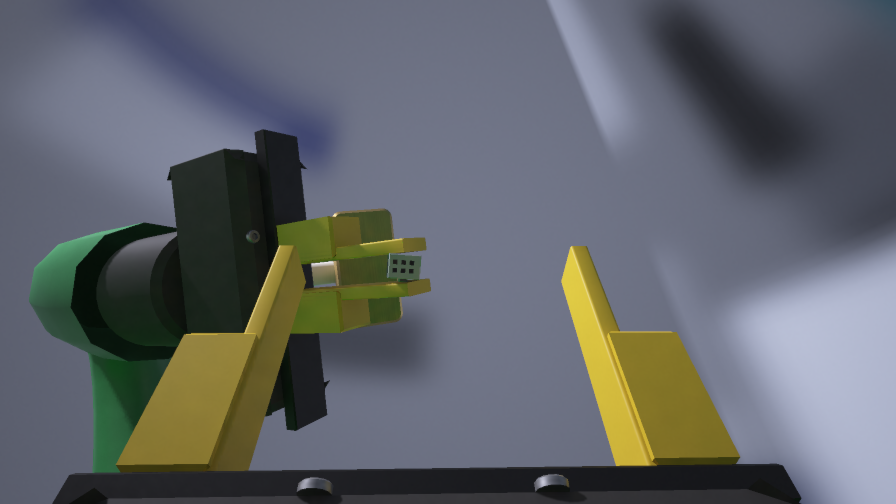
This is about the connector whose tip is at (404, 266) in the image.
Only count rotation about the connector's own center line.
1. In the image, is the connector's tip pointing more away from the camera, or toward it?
Toward
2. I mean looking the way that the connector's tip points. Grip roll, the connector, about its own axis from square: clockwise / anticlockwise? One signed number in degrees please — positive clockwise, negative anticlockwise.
-10
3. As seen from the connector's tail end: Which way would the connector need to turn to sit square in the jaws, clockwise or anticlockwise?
Clockwise
